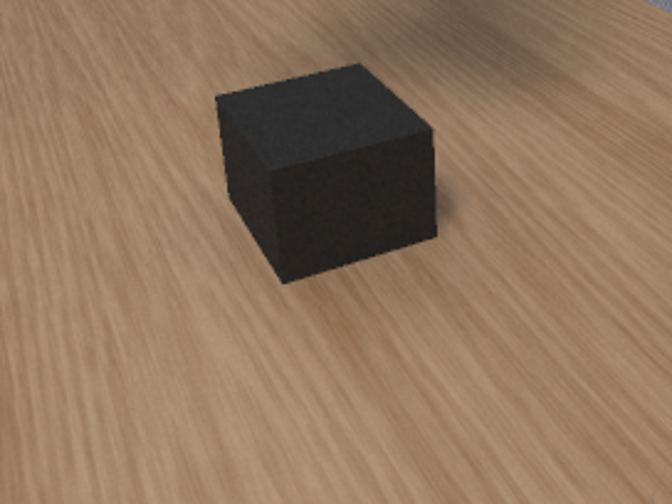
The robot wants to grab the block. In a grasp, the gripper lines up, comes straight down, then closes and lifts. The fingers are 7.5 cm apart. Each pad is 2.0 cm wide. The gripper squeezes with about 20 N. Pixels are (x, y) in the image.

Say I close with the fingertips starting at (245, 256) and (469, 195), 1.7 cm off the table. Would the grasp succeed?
Yes.
